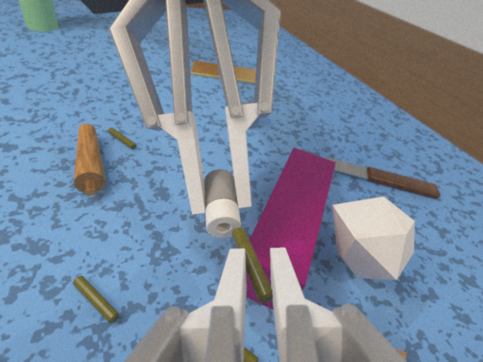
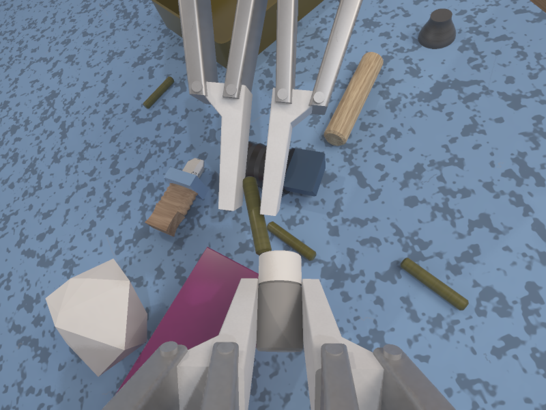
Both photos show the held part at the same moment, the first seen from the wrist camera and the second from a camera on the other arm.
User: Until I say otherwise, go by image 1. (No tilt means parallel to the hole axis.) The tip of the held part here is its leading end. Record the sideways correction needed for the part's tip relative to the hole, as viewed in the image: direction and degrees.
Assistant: Right, 13°
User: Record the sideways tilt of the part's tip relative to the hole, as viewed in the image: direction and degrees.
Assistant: Left, 13°
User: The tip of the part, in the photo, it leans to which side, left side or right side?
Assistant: left
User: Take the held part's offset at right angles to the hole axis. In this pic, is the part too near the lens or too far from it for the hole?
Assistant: Too far
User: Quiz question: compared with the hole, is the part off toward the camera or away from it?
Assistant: Away from it
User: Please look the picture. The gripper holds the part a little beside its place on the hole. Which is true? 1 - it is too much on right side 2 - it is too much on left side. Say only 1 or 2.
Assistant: 1
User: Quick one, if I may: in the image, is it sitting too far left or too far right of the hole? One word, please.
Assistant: right
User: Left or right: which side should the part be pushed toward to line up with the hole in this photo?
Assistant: left
